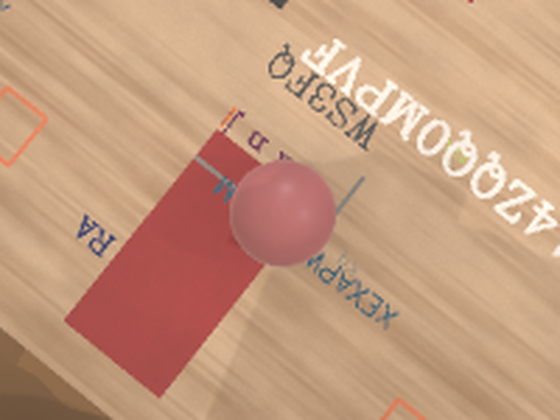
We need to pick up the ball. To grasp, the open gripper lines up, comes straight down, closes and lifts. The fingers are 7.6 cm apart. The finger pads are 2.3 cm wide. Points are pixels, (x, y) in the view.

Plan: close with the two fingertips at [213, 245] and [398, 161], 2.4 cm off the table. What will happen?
It's held firmly, and lifts cleanly.
